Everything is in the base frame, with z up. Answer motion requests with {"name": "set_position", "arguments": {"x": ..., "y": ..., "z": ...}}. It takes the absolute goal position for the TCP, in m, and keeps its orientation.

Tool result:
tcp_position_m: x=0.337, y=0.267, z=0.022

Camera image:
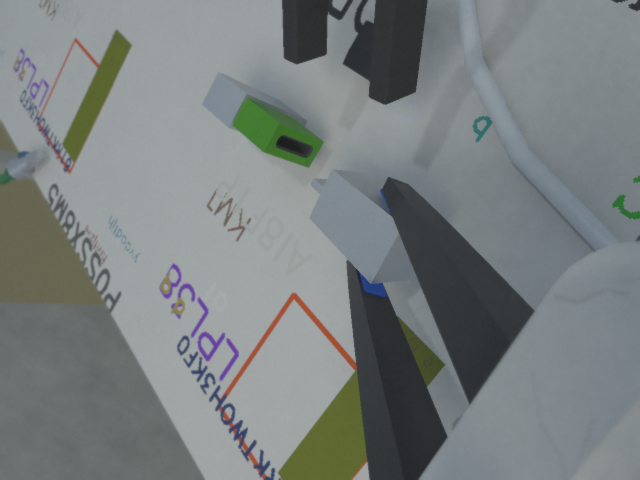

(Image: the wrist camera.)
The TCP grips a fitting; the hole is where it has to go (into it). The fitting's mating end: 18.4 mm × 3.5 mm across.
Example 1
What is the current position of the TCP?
x=0.337, y=0.267, z=0.022
